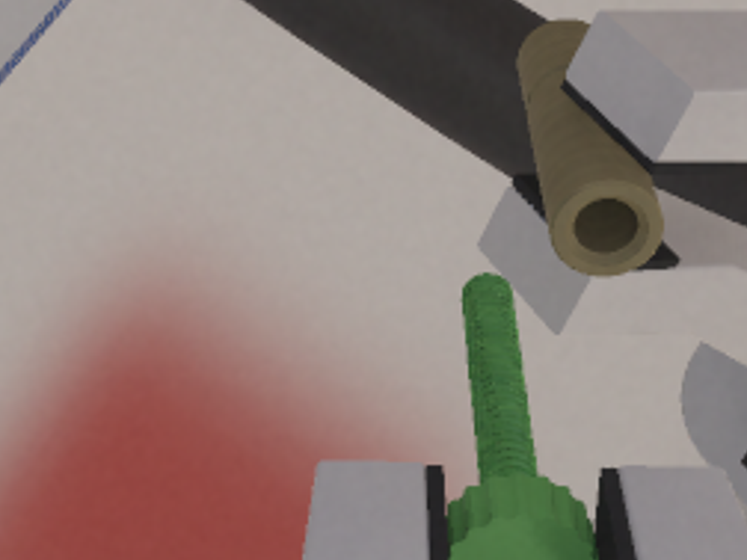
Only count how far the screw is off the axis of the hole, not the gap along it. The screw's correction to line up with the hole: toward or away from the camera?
Toward
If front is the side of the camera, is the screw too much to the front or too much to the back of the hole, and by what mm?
Too much to the back, 5.5 mm.
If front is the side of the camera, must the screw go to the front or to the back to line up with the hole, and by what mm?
To the front, 5.5 mm.
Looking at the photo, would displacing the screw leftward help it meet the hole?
No
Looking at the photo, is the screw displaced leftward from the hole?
Yes
